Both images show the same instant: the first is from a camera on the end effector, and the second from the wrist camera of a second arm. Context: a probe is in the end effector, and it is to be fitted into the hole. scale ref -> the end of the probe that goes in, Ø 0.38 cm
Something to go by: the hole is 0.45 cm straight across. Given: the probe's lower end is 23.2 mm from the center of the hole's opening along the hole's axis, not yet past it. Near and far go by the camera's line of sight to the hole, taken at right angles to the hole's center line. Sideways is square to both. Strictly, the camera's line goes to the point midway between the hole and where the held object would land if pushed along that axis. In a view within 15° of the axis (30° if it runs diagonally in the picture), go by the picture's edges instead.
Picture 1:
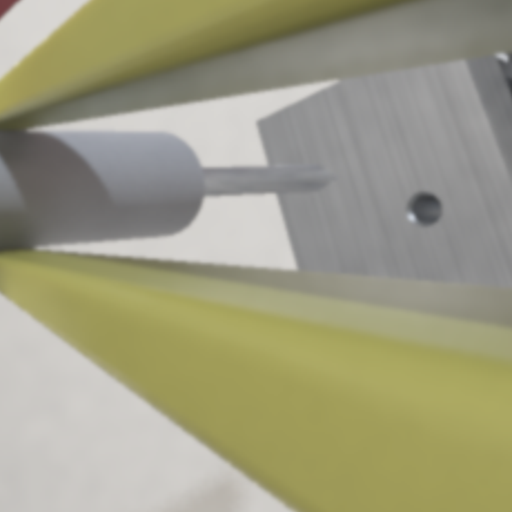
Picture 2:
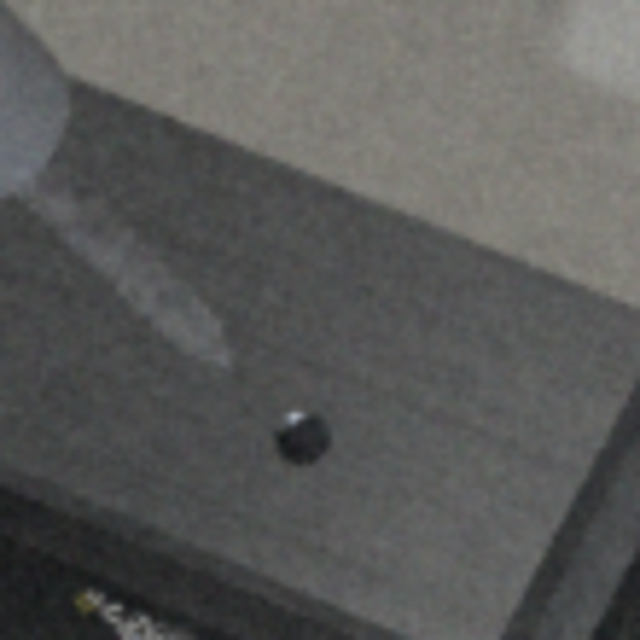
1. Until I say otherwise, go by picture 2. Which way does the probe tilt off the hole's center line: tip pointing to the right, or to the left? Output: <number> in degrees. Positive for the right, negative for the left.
10

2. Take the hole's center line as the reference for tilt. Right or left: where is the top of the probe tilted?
left

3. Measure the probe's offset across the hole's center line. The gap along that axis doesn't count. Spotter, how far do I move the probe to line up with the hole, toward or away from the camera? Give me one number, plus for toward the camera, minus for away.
-4.2 mm

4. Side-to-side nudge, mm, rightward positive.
2.5 mm

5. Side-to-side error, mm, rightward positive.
-2.5 mm
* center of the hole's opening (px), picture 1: (424, 209)
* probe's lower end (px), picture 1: (336, 177)
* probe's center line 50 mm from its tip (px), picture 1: (87, 186)
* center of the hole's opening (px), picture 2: (302, 439)
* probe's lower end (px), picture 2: (229, 364)
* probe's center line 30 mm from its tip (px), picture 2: (38, 177)
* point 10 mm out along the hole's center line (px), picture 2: (275, 386)
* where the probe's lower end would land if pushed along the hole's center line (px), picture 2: (297, 489)
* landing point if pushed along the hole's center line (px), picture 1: (448, 187)
